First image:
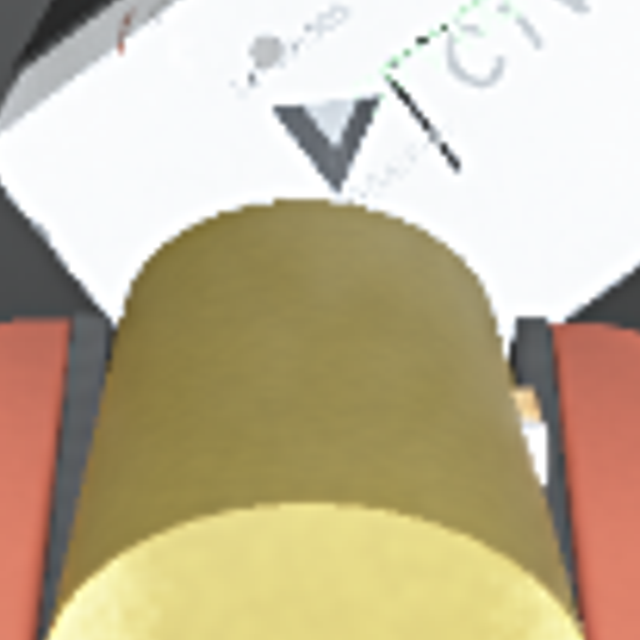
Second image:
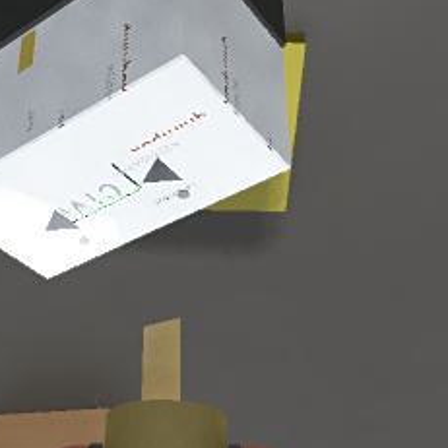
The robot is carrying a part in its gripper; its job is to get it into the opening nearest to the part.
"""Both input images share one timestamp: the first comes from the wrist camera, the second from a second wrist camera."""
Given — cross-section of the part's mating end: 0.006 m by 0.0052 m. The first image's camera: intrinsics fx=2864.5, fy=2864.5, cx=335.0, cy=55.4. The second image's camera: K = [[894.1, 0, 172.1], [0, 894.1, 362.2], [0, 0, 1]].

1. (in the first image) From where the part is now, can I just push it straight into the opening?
No. Roll the part 40° counterclockwise, as seen from its back end. Move the part 1.3 mm right. Then push it straight in.
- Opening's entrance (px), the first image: [330, 133]
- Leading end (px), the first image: [307, 252]
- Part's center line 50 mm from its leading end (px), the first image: [316, 627]
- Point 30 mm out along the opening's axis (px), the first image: [335, 256]
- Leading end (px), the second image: [167, 327]
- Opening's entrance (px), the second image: [160, 173]
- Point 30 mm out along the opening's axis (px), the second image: [158, 335]
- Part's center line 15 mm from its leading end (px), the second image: [166, 421]
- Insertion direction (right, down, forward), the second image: [0.01, -0.88, 0.47]
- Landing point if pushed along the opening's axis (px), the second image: [168, 173]
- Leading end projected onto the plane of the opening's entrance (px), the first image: [307, 135]

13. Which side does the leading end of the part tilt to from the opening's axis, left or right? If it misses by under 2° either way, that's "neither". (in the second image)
neither
